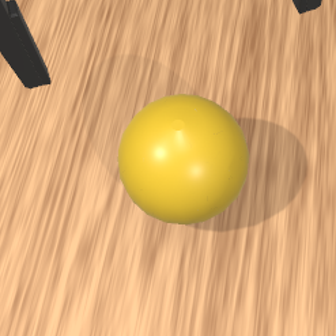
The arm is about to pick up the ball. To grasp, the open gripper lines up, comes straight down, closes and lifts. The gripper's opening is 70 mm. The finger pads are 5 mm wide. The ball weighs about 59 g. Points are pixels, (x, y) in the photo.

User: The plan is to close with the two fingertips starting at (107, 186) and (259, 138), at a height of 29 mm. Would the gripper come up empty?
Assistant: No
